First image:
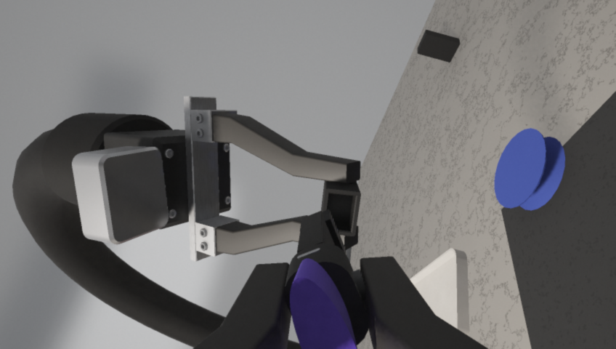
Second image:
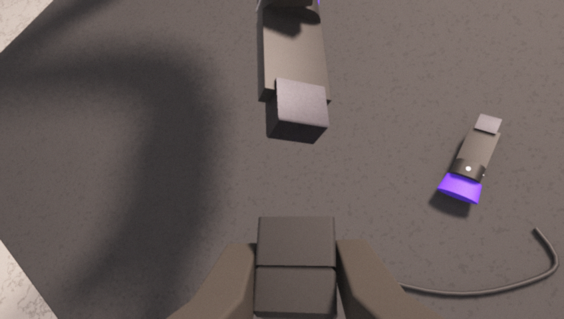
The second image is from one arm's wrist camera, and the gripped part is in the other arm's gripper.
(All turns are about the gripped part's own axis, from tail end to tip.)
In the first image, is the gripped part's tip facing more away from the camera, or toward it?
away
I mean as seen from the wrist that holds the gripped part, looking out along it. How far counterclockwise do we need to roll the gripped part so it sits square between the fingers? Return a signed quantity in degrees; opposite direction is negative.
-18.4
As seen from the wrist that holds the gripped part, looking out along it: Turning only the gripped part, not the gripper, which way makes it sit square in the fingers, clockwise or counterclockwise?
clockwise
